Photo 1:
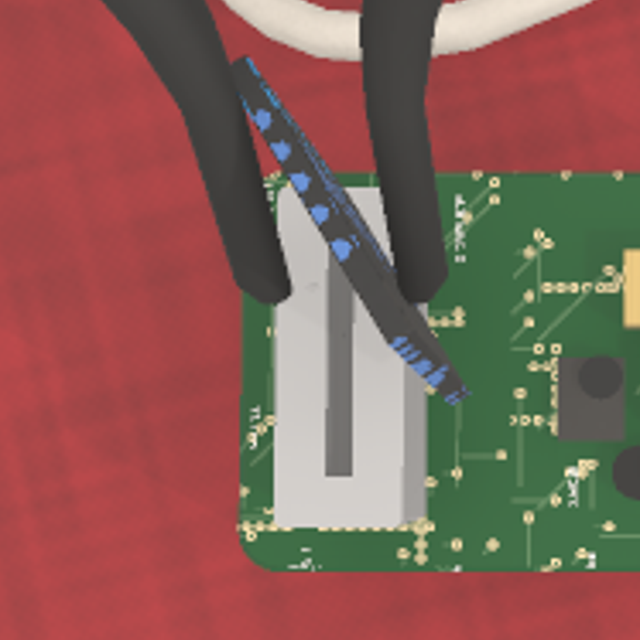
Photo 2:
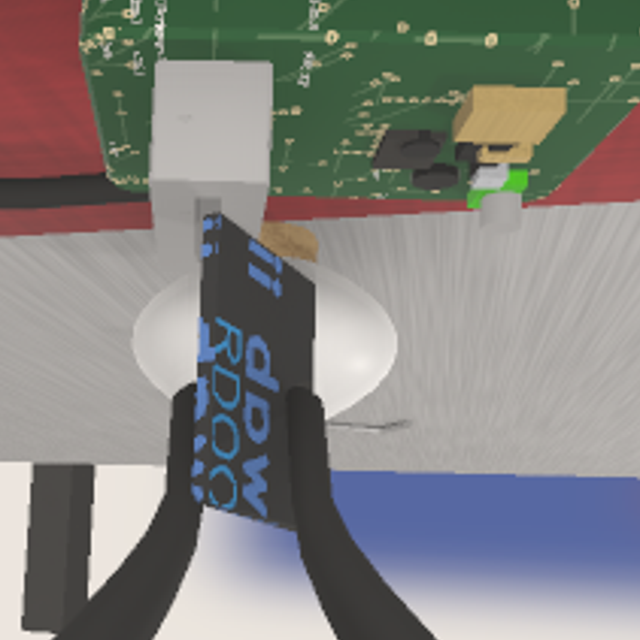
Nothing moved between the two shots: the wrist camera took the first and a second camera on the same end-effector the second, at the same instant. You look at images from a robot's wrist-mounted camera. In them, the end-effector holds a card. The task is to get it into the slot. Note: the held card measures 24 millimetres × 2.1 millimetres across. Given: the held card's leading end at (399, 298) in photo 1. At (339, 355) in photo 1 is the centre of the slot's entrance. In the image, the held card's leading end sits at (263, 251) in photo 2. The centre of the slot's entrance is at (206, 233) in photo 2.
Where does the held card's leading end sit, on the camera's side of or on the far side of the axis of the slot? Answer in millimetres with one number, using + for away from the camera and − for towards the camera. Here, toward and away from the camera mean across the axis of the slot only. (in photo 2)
-5.2
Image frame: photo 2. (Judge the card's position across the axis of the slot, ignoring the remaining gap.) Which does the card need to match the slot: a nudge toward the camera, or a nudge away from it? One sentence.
It needs a nudge away from the camera.
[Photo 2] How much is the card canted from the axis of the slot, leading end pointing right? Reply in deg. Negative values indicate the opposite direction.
0
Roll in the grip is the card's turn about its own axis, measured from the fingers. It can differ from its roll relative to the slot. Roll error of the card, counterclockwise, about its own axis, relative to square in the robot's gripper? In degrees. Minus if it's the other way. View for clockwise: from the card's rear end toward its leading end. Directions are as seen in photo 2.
32
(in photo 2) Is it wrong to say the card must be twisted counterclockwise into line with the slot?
Yes
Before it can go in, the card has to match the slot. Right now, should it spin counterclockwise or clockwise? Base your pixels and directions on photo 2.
clockwise
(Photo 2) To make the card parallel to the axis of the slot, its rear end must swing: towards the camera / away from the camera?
Away
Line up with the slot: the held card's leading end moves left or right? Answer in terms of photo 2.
Left
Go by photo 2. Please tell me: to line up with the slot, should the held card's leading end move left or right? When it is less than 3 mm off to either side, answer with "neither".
Left
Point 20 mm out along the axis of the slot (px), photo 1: (281, 335)
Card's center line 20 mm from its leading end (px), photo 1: (353, 242)
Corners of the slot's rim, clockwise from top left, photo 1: (328, 236), (354, 236), (351, 476), (325, 476)
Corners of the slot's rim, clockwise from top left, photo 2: (196, 197), (220, 198), (215, 263), (196, 262)
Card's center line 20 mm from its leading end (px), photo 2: (259, 414)
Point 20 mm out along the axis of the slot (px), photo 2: (199, 391)
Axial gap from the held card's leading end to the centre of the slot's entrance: 3.8 mm
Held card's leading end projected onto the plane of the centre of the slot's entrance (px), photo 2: (264, 220)
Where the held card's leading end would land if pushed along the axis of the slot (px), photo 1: (407, 303)
